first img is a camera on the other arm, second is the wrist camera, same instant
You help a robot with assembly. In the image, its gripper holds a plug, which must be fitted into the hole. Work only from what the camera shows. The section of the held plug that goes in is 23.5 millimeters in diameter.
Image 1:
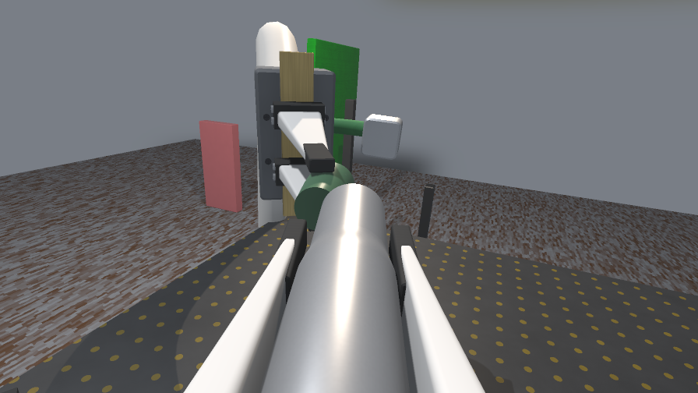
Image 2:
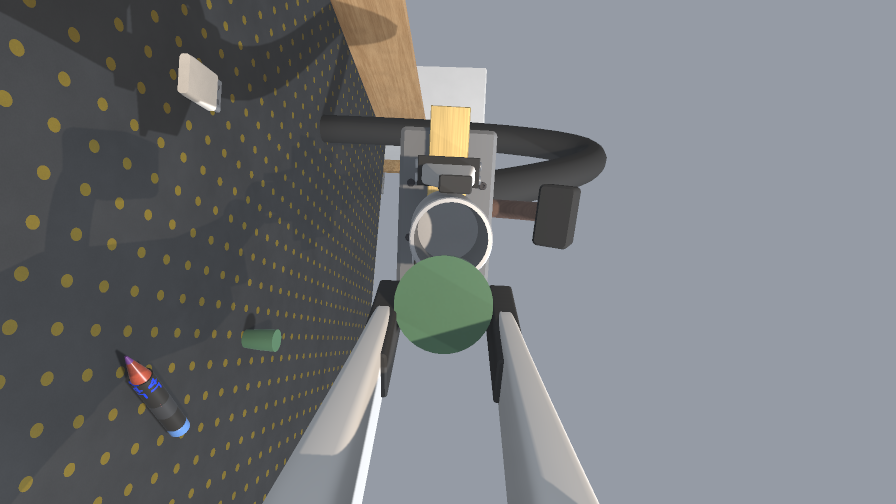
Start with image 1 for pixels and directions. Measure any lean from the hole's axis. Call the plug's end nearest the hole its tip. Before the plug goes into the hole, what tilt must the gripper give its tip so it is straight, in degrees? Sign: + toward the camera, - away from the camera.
-3°

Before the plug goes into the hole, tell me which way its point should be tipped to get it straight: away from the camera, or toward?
Away

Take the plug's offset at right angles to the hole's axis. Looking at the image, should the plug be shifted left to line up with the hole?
No

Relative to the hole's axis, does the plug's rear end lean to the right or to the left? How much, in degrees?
6° right
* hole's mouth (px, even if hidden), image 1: [352, 212]
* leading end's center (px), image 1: [316, 209]
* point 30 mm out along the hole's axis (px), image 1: [355, 186]
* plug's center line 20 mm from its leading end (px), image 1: [325, 194]
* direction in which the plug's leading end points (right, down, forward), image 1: [-0.14, 0.35, -0.93]
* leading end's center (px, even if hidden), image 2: [448, 287]
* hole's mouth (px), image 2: [451, 239]
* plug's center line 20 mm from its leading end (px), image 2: [445, 296]
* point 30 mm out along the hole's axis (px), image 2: [455, 252]
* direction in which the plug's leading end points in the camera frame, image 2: [0.04, -0.07, 1.00]
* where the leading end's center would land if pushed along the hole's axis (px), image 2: [448, 287]
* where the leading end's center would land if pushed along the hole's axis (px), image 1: [316, 210]

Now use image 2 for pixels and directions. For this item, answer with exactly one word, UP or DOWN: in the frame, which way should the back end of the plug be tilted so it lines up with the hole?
DOWN
